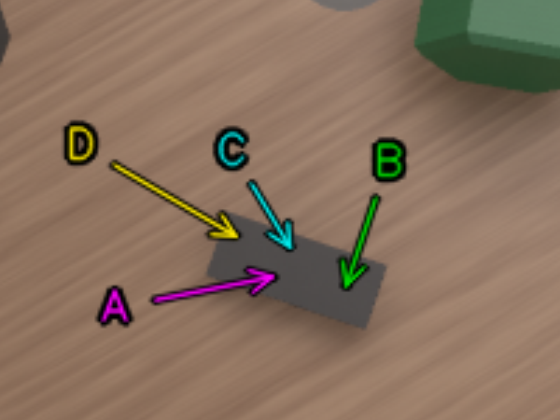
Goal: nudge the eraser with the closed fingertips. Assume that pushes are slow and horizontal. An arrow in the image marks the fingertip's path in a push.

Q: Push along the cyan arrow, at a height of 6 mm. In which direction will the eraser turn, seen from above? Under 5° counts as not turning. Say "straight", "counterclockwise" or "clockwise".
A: counterclockwise
